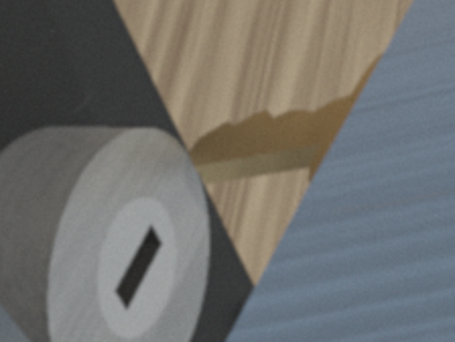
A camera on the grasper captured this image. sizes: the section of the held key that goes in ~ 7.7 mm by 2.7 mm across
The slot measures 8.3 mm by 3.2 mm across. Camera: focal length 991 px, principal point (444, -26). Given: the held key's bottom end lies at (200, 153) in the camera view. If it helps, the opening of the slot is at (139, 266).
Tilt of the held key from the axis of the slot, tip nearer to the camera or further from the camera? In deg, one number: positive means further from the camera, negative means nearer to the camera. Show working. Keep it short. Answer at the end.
If it were straight, the held key would be seen about 60° from end-on
It's seen about 42° from end-on
Its rear end leans 60 - 42 = 18° nearer to the camera, so its tip points further from the camera
Answer: 18
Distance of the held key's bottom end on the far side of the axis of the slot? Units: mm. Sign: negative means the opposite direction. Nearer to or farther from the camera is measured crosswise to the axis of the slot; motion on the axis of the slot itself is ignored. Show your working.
Tip at (200, 153), slot at (139, 266)
Gap along the axis ≈ 0.7 mm
Pushed straight in, it lands at (194, 153)
Its miss has a component of 45.1 px further from the camera
Scale that way ≈ 5.08 px/mm
Offset = 45.1 / 5.08 = 8.9 mm
Answer: 8.9
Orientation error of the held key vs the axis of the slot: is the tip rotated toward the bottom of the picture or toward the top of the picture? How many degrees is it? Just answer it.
7 deg down
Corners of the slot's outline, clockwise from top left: (151, 223), (162, 243), (126, 311), (114, 290)
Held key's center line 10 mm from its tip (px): (263, 141)
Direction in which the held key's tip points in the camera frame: [-0.81, 0.23, 0.54]
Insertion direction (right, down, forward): [-0.96, 0.04, 0.28]
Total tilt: 20 deg
